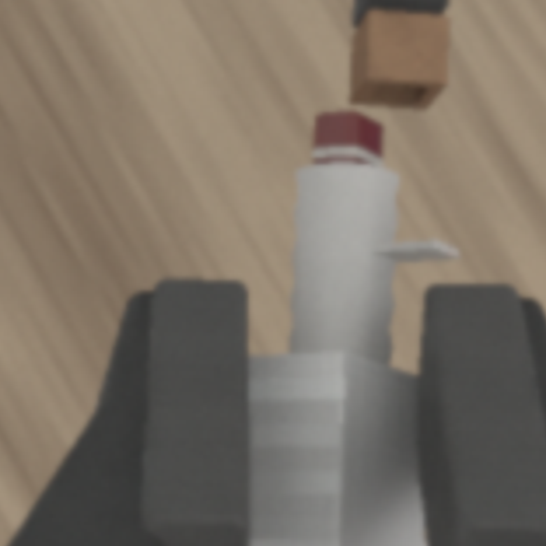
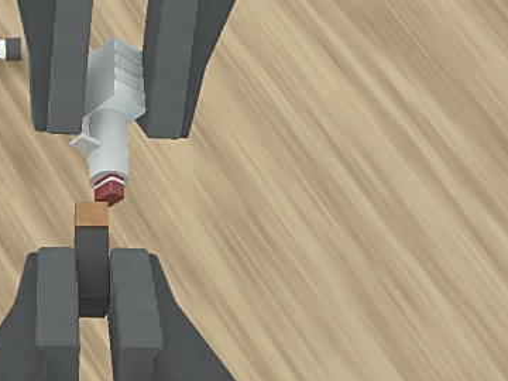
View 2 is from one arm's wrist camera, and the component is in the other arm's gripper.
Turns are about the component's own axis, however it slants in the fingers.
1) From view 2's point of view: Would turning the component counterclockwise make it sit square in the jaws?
Yes
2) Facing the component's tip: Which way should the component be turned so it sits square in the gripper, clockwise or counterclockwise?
Counterclockwise
